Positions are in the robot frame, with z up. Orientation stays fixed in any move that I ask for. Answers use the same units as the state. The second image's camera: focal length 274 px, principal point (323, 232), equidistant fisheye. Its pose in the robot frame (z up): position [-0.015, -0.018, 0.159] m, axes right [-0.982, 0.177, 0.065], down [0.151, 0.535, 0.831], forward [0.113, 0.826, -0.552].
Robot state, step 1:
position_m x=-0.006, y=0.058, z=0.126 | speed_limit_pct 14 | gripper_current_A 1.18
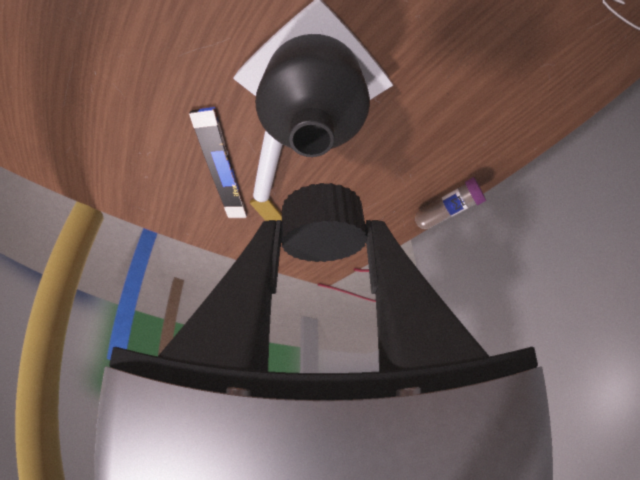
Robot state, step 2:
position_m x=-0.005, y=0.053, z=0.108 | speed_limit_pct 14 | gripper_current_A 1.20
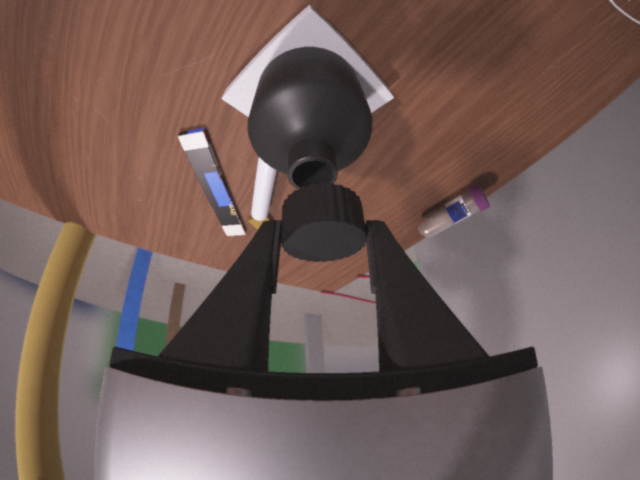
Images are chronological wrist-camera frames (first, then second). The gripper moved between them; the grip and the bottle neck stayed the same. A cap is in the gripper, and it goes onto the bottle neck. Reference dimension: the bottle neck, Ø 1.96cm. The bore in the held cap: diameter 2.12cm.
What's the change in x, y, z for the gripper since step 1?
x=0.001, y=-0.005, z=-0.018
